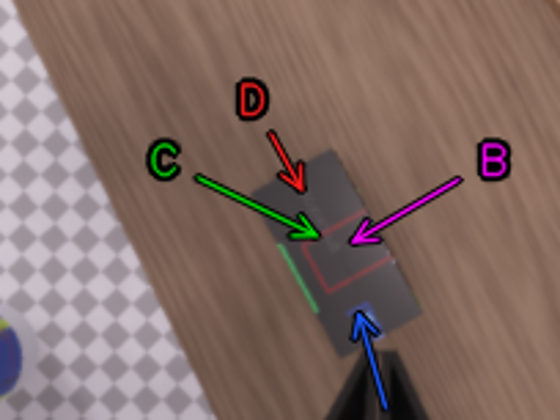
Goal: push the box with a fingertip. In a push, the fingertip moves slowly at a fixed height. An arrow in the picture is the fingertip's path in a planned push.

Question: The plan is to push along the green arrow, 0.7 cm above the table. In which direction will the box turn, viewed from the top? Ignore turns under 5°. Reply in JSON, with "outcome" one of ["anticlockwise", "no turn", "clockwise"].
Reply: {"outcome": "clockwise"}
